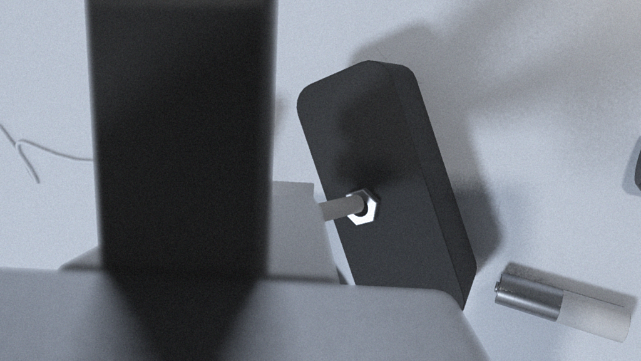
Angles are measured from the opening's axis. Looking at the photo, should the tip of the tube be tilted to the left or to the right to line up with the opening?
To the left.
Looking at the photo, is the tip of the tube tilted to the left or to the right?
To the right.
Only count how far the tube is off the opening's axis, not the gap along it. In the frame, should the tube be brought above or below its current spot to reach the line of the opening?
Below
